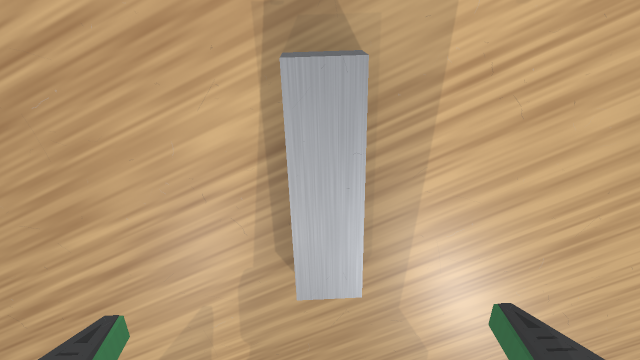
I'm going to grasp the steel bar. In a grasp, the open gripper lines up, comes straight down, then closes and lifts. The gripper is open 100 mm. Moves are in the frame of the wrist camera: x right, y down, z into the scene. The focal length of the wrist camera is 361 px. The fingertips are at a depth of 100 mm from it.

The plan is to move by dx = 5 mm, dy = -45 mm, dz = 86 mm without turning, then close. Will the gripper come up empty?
No.

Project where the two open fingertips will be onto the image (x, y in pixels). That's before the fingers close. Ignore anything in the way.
(228, 168) and (422, 165)

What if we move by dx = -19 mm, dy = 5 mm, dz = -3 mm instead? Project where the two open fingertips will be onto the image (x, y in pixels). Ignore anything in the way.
(48, 350) and (427, 337)

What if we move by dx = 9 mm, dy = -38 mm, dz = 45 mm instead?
(209, 184) and (459, 179)

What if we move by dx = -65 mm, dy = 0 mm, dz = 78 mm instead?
(78, 261) and (284, 255)

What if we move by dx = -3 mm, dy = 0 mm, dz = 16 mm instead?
(144, 305) and (456, 295)
